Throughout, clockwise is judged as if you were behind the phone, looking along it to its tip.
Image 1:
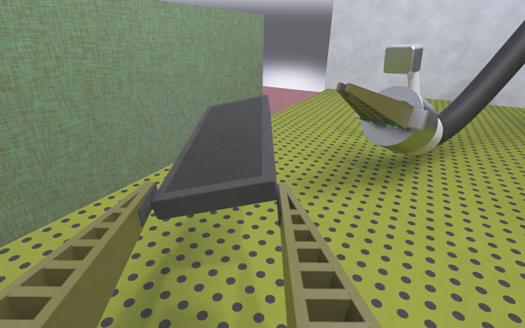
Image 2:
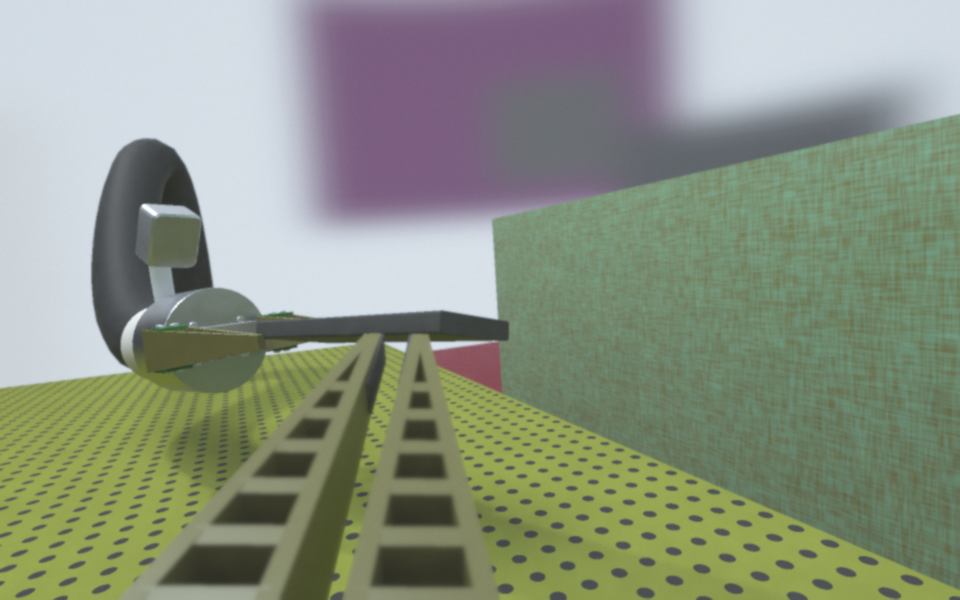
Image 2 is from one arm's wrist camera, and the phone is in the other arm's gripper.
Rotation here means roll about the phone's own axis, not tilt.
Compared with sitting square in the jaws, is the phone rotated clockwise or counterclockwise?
Counterclockwise
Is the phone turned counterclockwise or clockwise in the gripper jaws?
Counterclockwise
